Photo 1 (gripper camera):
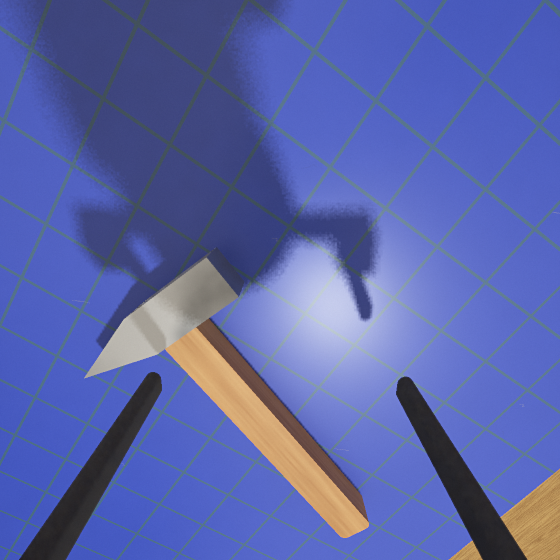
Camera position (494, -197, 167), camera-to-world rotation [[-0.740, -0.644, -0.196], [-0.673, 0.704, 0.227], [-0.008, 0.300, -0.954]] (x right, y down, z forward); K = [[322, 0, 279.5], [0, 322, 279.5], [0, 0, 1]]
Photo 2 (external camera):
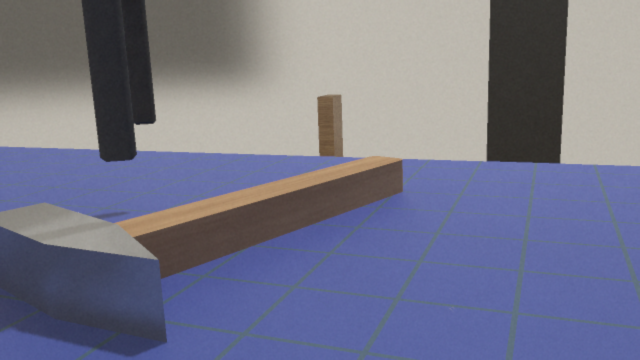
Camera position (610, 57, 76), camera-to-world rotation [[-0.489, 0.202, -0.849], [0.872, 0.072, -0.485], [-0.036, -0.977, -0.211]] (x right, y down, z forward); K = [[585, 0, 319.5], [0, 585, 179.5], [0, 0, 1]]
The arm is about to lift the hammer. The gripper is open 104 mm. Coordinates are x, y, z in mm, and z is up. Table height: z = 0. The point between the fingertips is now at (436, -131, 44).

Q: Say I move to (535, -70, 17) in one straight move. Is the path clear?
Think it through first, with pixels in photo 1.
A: Path of the gripper's tip: (279, 383) to (55, 314)
Height above the table: 44 mm to 17 mm
After 96 mm, a finger hits the hammer at (202, 321).
Answer: No
